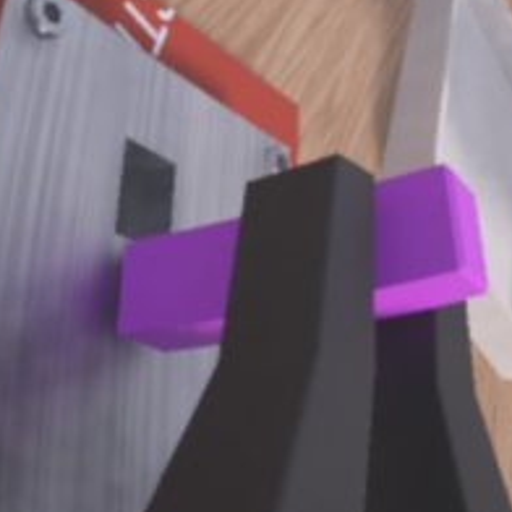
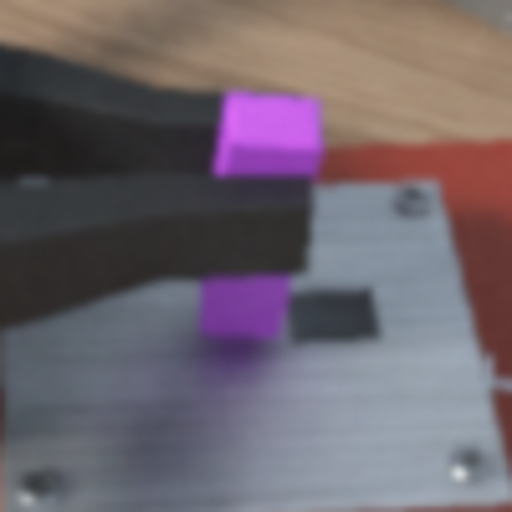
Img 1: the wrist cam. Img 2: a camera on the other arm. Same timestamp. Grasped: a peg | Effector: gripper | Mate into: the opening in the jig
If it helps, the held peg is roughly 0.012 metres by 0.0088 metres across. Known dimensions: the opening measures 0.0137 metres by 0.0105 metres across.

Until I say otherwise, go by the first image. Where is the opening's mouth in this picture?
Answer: [147, 196]

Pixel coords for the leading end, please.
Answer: [140, 299]

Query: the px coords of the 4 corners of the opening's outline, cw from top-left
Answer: [125, 135], [176, 164], [169, 256], [114, 233]

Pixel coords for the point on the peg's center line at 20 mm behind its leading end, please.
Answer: [278, 273]

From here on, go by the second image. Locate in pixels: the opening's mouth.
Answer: [332, 315]

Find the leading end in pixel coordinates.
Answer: [238, 314]

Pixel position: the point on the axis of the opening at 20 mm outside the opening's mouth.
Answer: [343, 224]

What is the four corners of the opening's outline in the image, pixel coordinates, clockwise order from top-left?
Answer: [283, 291], [372, 287], [382, 340], [291, 344]

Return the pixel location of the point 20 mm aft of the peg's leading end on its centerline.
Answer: [254, 229]

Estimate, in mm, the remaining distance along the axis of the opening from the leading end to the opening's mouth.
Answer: 0.8 mm

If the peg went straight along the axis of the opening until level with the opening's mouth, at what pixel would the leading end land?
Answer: [237, 317]

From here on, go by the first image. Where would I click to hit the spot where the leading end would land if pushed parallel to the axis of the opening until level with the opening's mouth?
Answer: [135, 299]

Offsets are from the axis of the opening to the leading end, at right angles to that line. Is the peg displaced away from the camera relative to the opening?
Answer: No

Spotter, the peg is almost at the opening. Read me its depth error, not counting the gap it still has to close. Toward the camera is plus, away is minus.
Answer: +5.9 mm

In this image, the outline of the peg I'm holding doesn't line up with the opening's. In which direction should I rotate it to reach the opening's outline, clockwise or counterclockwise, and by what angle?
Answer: Counterclockwise, 4°.

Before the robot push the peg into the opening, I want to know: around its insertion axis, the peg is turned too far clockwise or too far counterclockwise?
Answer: Too far clockwise

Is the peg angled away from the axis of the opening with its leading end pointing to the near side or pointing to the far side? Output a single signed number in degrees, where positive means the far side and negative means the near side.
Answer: -5

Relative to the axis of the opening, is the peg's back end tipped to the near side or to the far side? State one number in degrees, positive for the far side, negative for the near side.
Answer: 5

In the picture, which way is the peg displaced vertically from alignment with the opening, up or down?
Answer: Down

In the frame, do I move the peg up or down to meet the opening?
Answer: up
